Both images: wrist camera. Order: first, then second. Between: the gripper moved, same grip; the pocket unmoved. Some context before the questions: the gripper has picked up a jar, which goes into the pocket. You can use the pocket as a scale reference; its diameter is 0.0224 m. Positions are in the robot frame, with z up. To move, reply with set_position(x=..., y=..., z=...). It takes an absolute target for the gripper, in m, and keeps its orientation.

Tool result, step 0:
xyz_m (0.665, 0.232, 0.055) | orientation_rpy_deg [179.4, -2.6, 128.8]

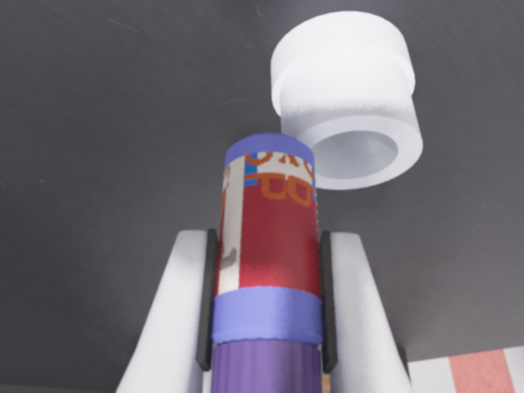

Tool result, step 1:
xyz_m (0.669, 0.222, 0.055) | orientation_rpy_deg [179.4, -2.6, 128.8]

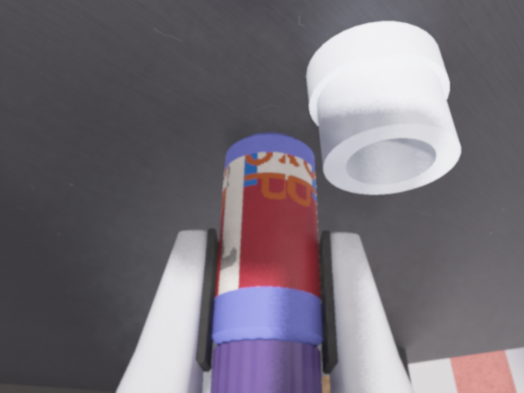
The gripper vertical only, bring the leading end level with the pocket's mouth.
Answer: set_position(x=0.669, y=0.222, z=0.053)
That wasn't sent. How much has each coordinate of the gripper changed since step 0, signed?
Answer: (0.004, -0.010, 0.000)
